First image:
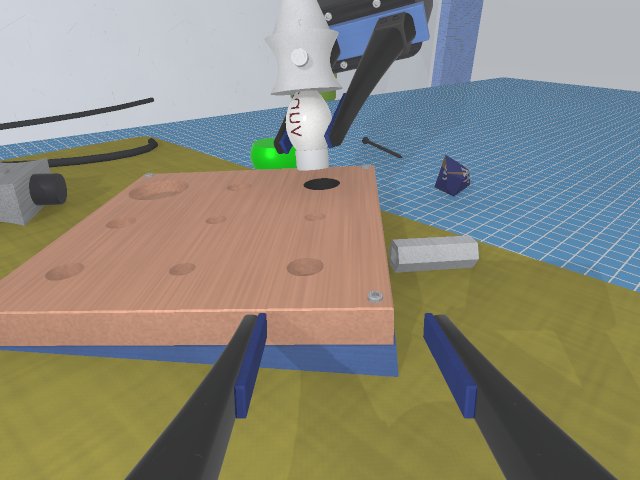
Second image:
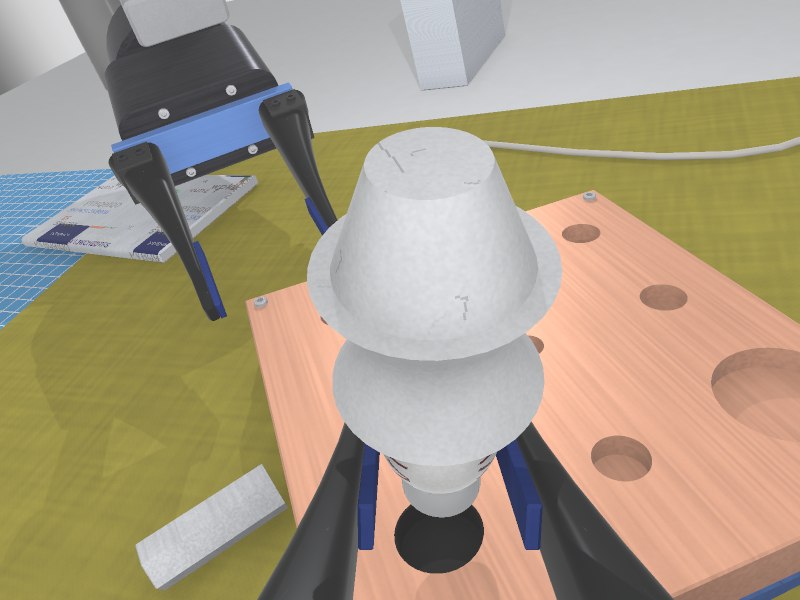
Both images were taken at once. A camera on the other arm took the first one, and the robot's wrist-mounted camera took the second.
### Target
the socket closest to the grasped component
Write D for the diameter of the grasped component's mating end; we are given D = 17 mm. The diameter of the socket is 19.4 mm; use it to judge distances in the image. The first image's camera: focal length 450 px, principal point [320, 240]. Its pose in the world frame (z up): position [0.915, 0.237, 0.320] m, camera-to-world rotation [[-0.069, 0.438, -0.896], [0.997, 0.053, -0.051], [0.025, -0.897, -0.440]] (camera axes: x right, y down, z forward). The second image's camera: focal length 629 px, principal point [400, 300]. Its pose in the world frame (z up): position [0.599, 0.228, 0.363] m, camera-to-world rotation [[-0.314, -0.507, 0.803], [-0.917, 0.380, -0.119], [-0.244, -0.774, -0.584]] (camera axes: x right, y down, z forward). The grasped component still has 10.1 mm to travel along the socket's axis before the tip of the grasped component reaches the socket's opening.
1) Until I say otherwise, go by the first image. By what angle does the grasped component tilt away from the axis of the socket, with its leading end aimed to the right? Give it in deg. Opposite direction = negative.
1
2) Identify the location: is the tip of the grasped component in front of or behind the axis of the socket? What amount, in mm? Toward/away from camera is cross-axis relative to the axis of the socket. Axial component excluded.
In front, 3.9 mm
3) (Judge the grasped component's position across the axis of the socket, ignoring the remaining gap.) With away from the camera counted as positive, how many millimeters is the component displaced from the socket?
-3.9 mm
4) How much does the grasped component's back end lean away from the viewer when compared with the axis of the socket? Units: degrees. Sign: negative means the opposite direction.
11
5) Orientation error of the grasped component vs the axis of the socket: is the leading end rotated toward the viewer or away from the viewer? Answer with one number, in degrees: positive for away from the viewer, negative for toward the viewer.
-11
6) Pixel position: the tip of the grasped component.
[313, 168]
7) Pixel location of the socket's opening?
[321, 183]
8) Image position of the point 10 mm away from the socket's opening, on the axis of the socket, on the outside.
[320, 166]
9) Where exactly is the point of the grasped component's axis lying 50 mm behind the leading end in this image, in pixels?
[304, 68]
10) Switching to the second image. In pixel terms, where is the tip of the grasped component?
[441, 482]
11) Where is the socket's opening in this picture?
[438, 531]
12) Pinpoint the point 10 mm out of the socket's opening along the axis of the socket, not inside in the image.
[432, 503]
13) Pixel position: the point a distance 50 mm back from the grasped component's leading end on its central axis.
[435, 329]
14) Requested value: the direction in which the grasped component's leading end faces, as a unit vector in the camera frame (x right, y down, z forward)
[0.07, 0.70, 0.71]
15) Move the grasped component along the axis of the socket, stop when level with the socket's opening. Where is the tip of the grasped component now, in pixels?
[446, 510]
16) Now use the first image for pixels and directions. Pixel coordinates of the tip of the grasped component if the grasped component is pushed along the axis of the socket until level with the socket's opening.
[314, 186]
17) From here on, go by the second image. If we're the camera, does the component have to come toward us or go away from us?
toward us
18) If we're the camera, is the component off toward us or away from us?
away from us
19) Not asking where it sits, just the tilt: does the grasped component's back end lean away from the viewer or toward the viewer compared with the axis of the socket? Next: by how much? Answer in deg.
Toward, 11°
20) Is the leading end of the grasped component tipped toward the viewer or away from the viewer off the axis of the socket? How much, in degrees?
Away, 11°
